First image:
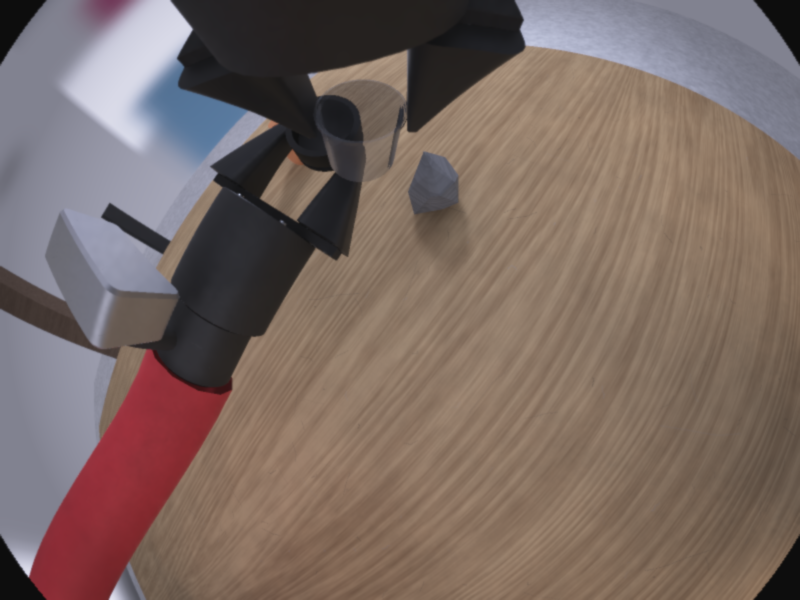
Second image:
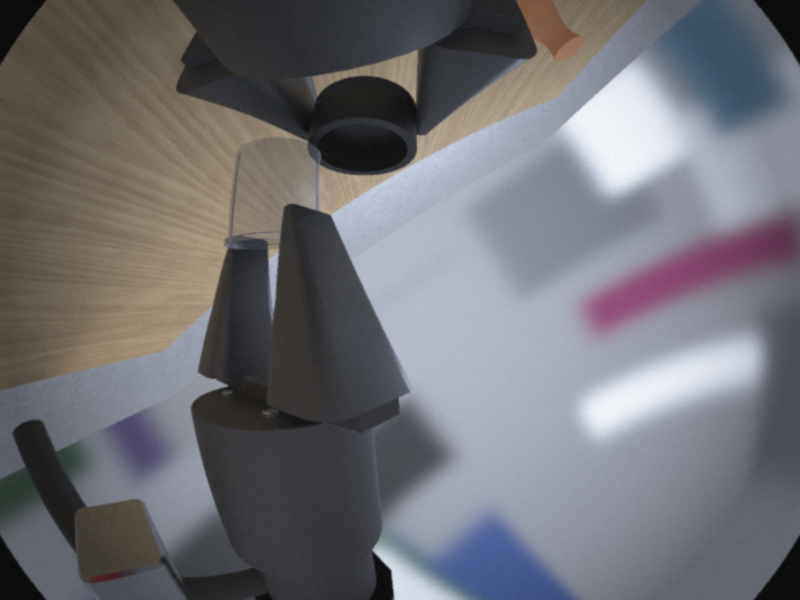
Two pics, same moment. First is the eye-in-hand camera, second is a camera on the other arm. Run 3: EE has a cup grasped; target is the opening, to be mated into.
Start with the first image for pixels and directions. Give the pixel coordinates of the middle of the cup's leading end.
(361, 154)
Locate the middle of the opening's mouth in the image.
(322, 123)
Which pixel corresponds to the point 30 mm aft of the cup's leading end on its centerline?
(360, 117)
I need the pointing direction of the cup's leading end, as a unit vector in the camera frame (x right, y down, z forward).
[-0.10, 0.11, 0.99]
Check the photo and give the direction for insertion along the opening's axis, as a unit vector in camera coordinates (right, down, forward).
[-0.03, -0.03, 1.00]
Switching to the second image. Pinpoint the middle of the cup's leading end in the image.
(278, 155)
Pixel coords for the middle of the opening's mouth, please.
(362, 151)
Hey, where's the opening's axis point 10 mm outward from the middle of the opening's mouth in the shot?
(360, 172)
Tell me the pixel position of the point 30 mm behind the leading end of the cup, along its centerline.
(274, 228)
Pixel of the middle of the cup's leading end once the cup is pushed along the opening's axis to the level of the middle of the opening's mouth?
(279, 150)
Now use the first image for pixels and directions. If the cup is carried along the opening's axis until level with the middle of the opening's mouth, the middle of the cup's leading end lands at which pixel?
(362, 156)
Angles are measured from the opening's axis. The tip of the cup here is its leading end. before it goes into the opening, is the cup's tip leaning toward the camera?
yes
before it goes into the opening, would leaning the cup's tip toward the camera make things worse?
yes
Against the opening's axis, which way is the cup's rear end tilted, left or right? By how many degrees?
right, 6 deg
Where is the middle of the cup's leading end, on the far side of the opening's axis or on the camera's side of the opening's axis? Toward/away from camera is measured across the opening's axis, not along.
camera's side
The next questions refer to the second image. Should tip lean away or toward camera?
away
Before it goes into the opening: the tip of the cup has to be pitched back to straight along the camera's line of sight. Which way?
Away from the lens
